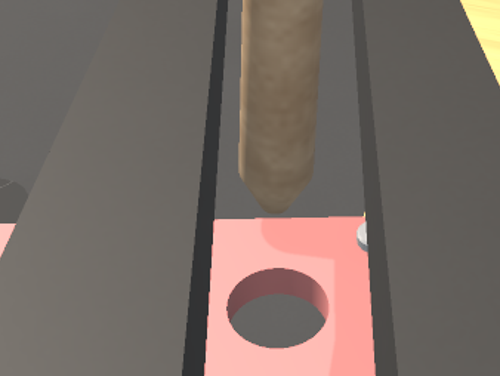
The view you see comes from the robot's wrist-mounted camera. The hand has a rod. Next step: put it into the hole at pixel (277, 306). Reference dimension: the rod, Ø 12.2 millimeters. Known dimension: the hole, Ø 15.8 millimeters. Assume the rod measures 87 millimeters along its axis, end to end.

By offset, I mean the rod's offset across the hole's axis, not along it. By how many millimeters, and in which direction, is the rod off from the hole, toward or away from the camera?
18 mm away from the camera

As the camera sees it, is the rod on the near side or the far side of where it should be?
the far side

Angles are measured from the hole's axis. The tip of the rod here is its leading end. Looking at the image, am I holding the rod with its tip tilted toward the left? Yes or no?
Yes
